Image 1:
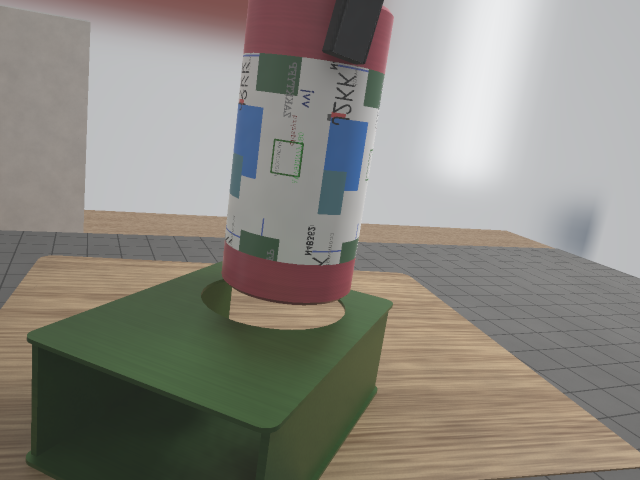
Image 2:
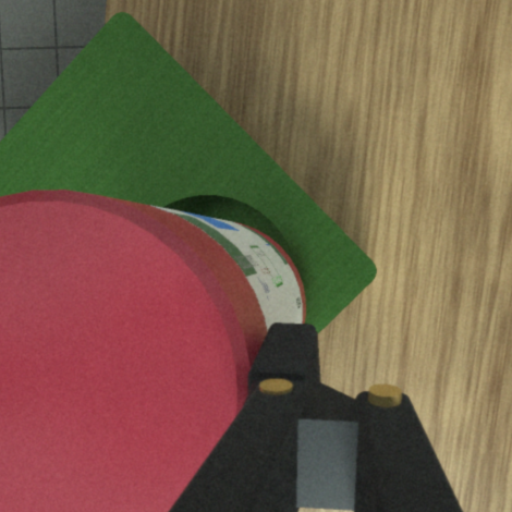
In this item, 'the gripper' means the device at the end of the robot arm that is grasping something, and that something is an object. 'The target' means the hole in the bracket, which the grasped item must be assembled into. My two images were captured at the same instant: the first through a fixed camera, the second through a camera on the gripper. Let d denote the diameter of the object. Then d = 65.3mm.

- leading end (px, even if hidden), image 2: (221, 306)
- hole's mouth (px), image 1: (274, 299)
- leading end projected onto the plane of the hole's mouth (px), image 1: (284, 294)
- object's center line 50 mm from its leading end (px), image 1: (299, 185)
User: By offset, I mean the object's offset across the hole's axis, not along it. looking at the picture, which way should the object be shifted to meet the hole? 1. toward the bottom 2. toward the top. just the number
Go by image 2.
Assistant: 2
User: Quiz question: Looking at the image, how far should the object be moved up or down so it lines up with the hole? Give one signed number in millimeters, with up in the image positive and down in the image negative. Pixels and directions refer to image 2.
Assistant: +7.7 mm
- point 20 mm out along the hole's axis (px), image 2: (196, 289)
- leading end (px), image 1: (286, 282)
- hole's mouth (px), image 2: (208, 285)
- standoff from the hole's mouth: 6.6 mm
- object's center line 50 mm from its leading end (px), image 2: (187, 323)
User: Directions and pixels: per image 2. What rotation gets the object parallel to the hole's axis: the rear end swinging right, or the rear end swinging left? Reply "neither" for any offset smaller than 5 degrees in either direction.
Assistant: neither
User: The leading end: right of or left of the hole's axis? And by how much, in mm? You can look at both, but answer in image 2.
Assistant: right, 6.5 mm
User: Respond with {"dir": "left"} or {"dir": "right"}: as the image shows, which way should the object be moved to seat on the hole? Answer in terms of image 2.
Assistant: {"dir": "left"}
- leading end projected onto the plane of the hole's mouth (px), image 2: (225, 305)
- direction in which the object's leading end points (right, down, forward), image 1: [-0.14, 0.96, 0.23]
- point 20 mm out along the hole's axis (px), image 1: (279, 260)
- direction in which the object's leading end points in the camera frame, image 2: [0.05, -0.10, 0.99]
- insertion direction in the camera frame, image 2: [0.05, -0.10, 0.99]
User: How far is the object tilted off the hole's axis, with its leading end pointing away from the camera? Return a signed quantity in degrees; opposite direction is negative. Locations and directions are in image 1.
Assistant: 0.0
